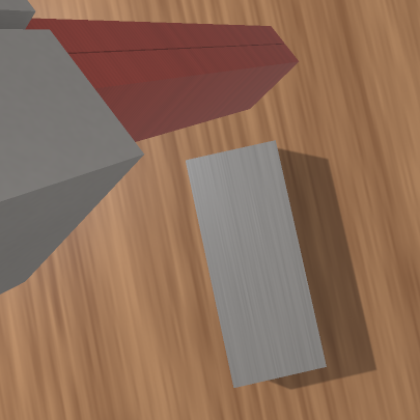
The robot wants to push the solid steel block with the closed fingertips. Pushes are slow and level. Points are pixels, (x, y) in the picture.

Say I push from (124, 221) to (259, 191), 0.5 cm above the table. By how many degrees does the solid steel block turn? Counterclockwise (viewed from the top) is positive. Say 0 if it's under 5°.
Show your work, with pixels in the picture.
In the picture, it goes mostly right.
The center of mass is at (256, 259).
The push's line passes above the center of mass.
Pushing right, above the center of mass, turns it clockwise.
Answer: -32
